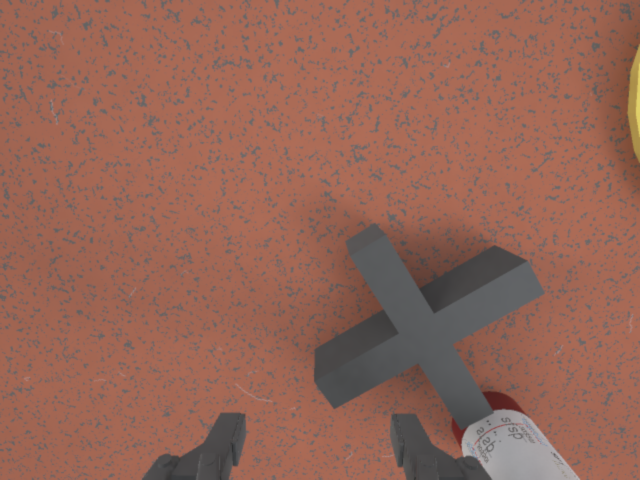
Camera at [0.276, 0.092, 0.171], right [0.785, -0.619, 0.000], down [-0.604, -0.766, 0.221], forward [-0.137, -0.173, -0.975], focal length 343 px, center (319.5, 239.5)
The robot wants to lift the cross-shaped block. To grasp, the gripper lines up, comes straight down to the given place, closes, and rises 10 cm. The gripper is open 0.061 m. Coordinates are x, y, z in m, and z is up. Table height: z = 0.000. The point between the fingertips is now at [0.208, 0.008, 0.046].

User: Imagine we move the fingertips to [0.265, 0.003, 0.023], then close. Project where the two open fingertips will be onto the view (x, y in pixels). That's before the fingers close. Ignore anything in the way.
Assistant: [355, 330] and [485, 330]

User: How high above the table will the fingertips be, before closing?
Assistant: 0.023 m

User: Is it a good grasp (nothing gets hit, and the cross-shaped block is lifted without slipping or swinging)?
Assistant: Yes.
